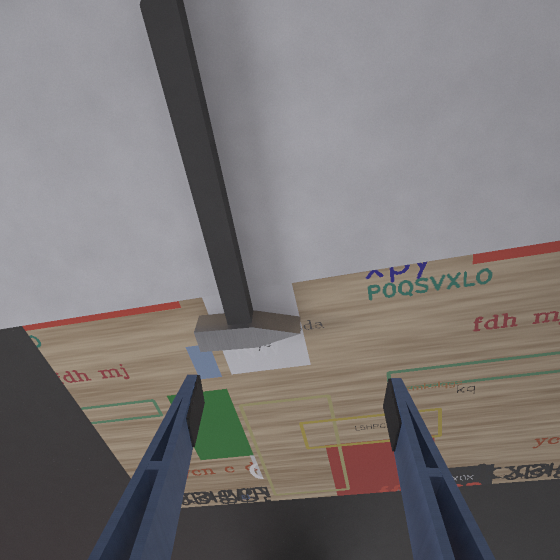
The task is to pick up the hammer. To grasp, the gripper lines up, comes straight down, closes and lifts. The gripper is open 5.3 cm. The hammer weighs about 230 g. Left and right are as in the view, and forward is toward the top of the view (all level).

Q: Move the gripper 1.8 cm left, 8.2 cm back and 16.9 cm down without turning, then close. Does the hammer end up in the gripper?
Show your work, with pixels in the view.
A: Open fingertips: (232, 285) and (304, 286)
Their height above the table: 0.4 cm
Way in: a finger hits the hammer at (228, 288).
Answer: No
